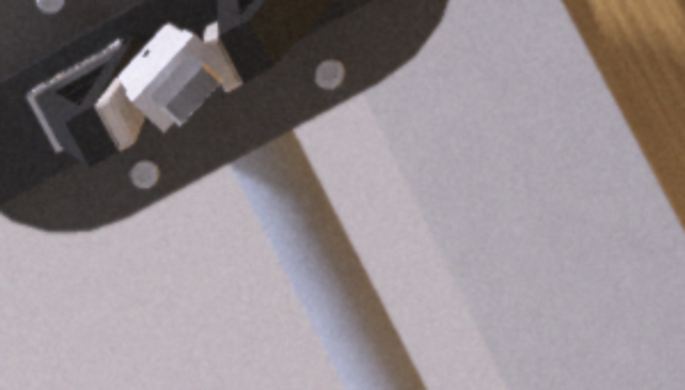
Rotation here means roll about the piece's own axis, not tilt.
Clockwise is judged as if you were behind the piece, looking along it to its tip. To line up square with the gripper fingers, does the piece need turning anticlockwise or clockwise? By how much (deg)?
anticlockwise, 18°
